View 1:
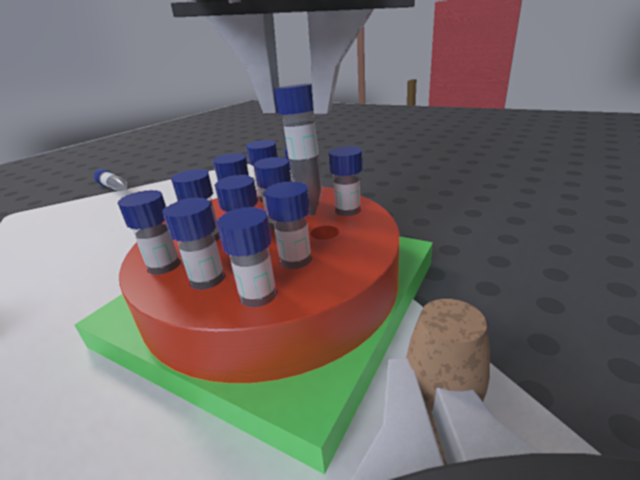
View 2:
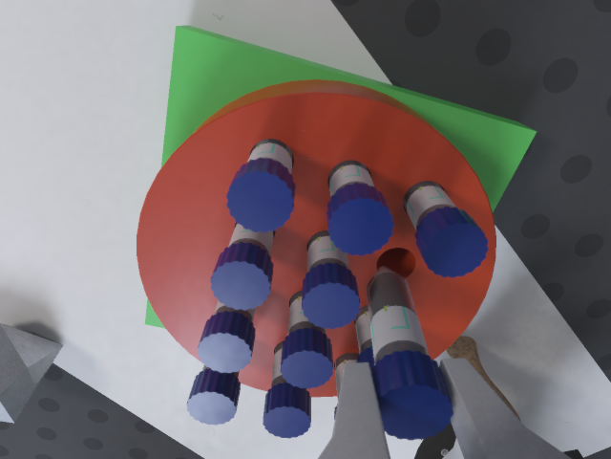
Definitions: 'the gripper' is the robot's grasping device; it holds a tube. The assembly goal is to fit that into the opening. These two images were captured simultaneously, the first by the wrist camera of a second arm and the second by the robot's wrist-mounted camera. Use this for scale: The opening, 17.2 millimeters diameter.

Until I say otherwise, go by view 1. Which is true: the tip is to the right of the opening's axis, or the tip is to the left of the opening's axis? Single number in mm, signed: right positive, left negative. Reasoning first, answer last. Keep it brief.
Tip at (312, 215), opening at (324, 232)
Gap along the axis ≈ 9.1 mm
Pushed straight in, it lands at (314, 229)
Its miss has a component of 10.3 px left
Scale that way ≈ 1.7 px/mm
Offset = 10.3 / 1.7 = 6.1 mm
So: -6.1
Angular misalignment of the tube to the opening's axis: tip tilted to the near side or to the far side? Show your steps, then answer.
If it were straight, the tube would be seen about 64° from end-on
It's seen about 68° from end-on
Its rear end leans 68 - 64 = 4° to the far side, so its tip points to the near side
So: Near side
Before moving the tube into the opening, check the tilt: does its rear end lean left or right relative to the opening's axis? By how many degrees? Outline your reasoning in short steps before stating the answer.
Tip at (312, 215)
50 mm back along its center line: (299, 127)
If it were straight, that would be at (303, 128)
The difference has a component of 3.9 px left
At about 1.93 px/mm, that's 3.9 / 1.93 = 2.0 mm
Its rear end leans asin(2.0 / 50) = 2° that way, so its tip points right
So: Left, 2 degrees
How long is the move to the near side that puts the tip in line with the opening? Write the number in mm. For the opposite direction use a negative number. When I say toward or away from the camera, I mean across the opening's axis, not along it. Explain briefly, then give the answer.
View 1: tip at (312, 215), opening at (324, 232)
View 2: tip at (383, 270), opening at (396, 264)
Let g be the gap along the axis, d the offset away from view 1's camera, and s the offset to the right in view 1
s ≈ -6.1 mm
In view 1 it looks 10.3 mm out along the axis: 0.88 g + 0.48 d + 0.01 s = 10.3
In view 2 it looks 0.8 mm out along the axis: 0.57 g - 0.82 d + 0.07 s = 0.8
Solving: g = 9.1 mm, d = 4.8 mm
So: 4.8
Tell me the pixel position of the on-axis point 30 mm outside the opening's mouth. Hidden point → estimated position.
(320, 183)
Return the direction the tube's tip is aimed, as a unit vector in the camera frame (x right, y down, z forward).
[0.12, 0.89, 0.44]
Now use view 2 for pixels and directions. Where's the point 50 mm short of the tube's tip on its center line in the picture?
(401, 357)
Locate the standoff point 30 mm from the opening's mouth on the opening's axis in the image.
(411, 309)
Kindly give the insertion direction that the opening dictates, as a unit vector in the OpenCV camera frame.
[0.01, -0.47, 0.88]
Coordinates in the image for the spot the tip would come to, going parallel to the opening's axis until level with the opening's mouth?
(380, 258)
